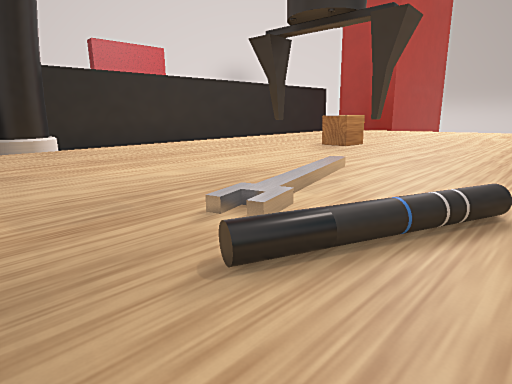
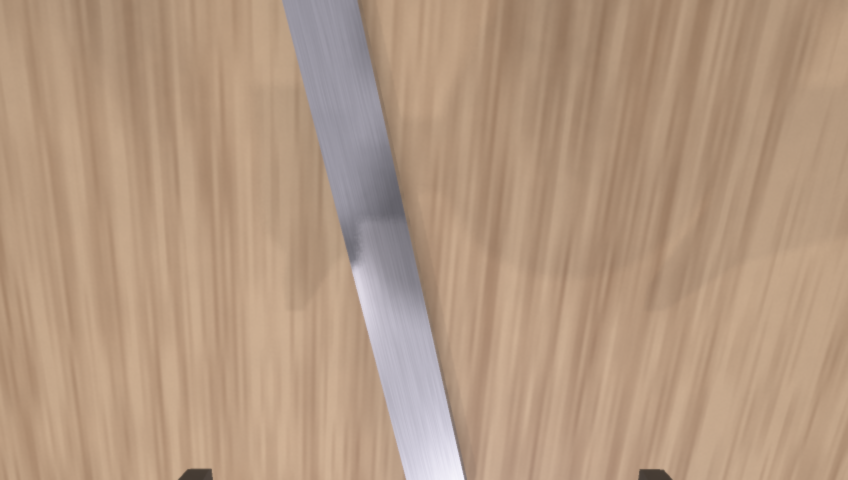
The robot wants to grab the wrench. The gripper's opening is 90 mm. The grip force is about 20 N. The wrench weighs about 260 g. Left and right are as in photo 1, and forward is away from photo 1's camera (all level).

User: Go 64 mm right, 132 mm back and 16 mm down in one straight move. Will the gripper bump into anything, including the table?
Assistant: No
